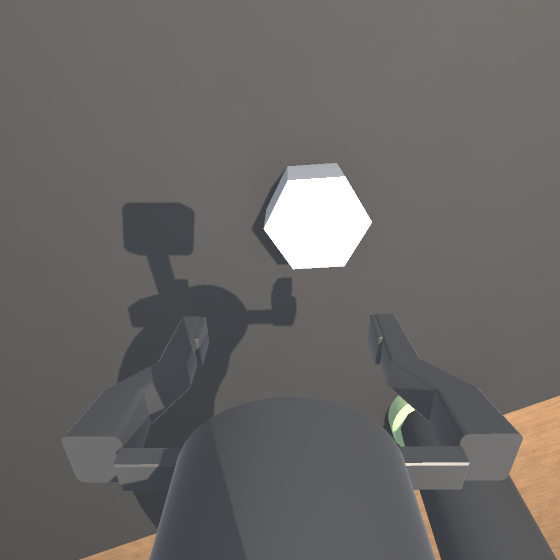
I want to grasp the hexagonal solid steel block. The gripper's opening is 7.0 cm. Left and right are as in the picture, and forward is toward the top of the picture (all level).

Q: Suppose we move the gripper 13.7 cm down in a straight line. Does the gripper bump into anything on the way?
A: Yes
